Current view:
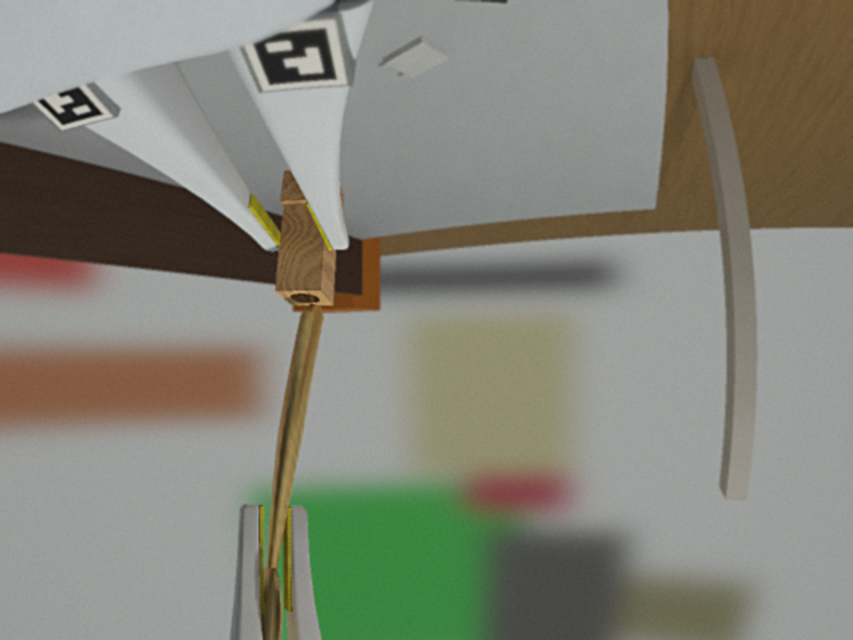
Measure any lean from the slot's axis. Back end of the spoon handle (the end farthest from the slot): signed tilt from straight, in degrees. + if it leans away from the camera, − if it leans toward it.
-5°
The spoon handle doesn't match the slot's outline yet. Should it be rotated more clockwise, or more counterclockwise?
It should be rotated more counterclockwise.
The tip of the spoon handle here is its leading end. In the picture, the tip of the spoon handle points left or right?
right
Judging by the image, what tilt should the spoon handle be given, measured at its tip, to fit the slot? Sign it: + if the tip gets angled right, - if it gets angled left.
-8°
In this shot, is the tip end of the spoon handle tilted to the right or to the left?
It's tilted to the right.
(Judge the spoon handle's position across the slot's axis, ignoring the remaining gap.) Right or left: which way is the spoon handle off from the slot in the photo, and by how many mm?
Right, 3.6 mm
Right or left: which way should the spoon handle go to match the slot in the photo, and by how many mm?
Left, 3.6 mm
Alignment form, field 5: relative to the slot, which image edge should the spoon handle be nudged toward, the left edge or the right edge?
Left edge
